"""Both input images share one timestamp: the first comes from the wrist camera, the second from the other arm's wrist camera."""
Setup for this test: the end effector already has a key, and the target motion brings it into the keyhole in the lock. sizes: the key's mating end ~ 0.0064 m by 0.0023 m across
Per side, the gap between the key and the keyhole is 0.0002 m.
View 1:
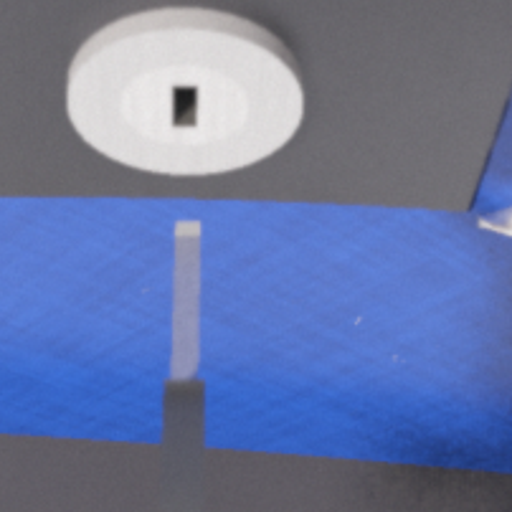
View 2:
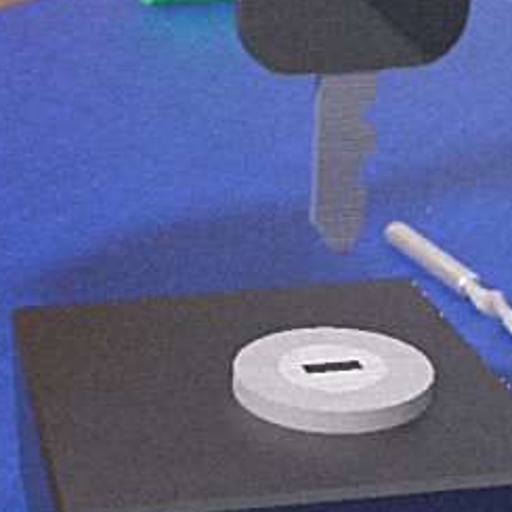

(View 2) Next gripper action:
Move the key 1 mm to the near side. Then push it straight in.
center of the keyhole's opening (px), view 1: (184, 106)
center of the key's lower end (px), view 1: (188, 227)
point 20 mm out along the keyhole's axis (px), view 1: (180, 277)
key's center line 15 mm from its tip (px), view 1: (184, 370)
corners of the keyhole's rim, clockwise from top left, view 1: (171, 84), (199, 84), (197, 127), (171, 127)
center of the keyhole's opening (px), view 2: (332, 367)
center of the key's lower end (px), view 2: (339, 246)
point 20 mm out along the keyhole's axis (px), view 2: (341, 200)
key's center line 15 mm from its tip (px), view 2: (346, 113)
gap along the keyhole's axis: 14 mm
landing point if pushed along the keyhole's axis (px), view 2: (332, 364)
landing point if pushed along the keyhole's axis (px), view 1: (191, 107)
